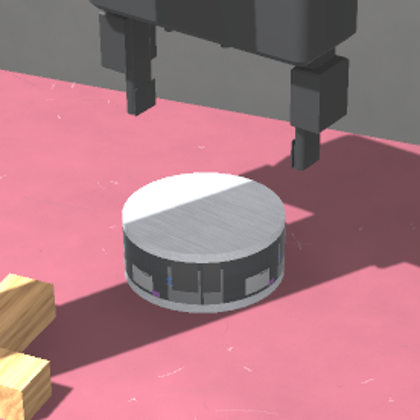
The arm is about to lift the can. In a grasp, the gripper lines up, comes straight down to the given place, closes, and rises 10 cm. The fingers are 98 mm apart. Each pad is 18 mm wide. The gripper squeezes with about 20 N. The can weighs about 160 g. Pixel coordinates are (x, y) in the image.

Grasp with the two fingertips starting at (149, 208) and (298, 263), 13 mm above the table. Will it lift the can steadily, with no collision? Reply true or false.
true
